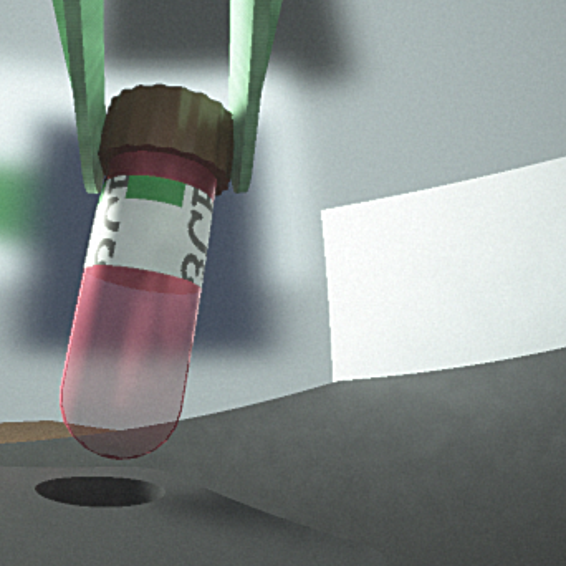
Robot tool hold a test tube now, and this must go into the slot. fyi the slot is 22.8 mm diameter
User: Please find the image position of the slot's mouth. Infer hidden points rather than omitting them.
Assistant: (100, 490)
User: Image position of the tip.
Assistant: (110, 456)
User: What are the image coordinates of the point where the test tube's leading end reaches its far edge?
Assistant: (110, 454)
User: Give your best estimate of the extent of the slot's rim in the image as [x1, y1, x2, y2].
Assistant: [35, 476, 165, 507]
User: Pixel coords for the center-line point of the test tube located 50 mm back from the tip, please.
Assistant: (157, 196)
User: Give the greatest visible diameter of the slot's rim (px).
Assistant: 130 px
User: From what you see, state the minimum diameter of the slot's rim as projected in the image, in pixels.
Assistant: 31 px
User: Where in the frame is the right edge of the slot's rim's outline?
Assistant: (164, 490)
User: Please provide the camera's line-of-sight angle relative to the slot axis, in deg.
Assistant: 75.3 degrees
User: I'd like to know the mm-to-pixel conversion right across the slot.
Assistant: 5.7
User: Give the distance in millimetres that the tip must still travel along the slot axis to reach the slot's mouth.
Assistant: 7 mm
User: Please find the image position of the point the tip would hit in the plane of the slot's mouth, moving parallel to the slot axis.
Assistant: (110, 490)
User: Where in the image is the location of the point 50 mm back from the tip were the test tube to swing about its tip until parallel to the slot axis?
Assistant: (116, 190)
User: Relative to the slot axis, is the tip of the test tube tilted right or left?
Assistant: left
